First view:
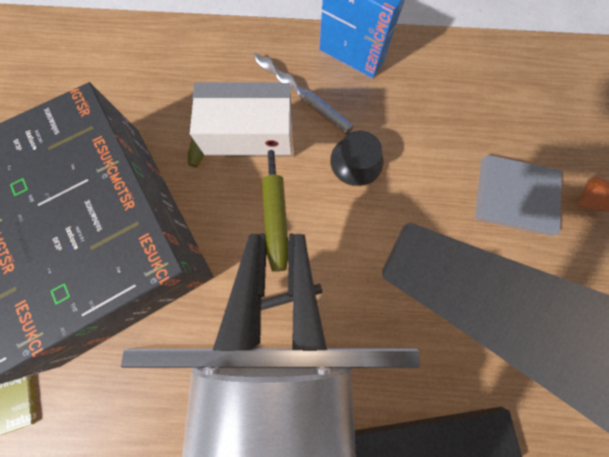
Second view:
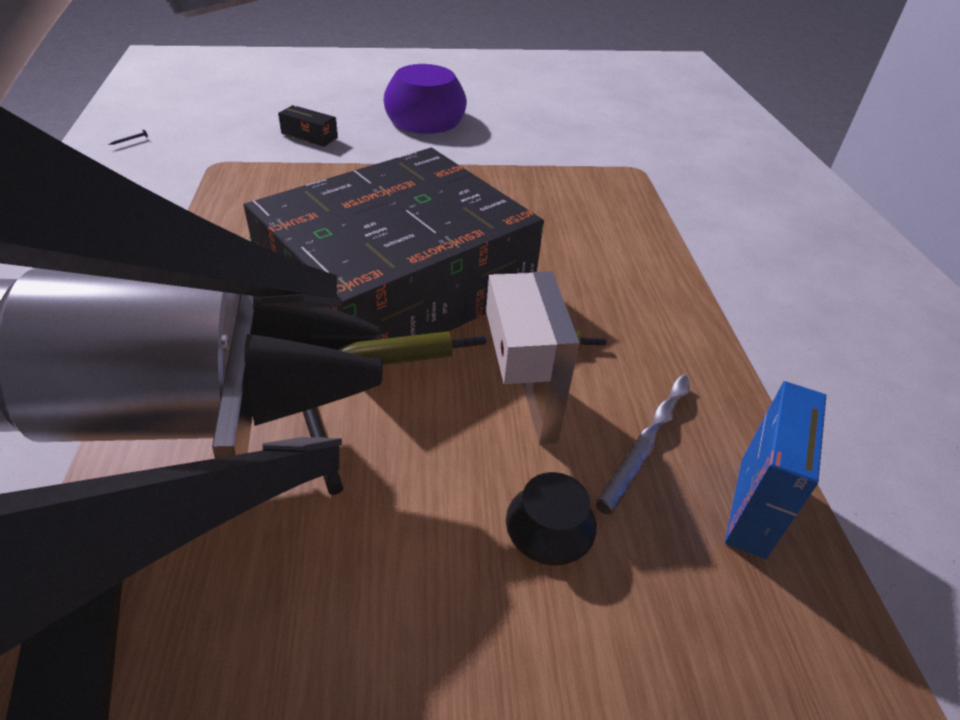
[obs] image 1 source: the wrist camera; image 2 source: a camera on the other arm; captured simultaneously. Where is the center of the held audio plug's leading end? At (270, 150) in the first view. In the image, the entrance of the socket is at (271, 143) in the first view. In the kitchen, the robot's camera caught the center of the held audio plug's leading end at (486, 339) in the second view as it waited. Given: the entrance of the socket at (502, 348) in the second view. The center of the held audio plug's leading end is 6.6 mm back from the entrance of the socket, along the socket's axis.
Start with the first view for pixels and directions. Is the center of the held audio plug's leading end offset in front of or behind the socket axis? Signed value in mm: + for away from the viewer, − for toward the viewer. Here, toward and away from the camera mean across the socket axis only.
-5.1
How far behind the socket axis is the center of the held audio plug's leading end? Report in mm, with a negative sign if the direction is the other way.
-5.1
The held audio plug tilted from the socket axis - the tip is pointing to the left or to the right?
Left
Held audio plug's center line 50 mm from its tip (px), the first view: (278, 259)
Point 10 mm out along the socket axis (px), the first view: (271, 162)
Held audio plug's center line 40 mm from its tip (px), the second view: (380, 352)
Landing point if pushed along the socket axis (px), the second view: (503, 339)
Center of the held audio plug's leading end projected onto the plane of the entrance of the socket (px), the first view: (271, 137)
